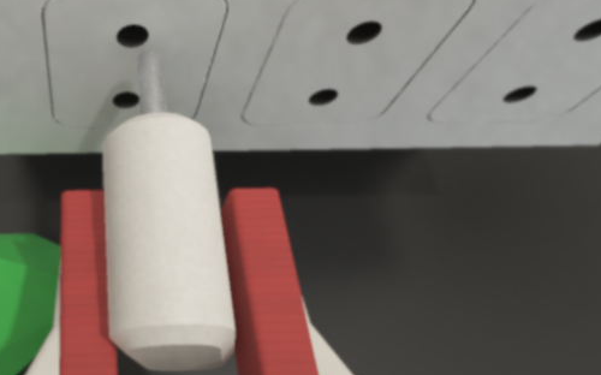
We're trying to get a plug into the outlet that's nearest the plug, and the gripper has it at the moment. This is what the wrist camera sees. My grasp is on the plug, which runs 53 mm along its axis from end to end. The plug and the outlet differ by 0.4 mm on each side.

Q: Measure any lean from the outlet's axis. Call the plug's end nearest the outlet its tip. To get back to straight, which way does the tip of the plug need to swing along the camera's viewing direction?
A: Away from the camera

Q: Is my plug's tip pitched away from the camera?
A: No.

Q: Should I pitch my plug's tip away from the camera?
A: Yes.

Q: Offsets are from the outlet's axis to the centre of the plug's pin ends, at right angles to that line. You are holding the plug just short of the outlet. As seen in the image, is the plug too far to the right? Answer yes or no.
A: Yes

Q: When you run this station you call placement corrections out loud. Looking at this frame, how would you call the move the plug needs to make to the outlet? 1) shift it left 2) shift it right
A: 1

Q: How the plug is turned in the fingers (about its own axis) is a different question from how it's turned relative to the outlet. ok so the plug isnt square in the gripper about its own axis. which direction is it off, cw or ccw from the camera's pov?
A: ccw

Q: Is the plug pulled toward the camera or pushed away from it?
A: pushed

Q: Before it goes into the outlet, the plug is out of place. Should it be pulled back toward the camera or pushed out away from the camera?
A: Pulled back

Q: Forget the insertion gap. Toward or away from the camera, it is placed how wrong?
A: Too far away from the camera

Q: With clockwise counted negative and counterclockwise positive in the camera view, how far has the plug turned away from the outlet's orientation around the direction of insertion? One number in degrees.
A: +14°
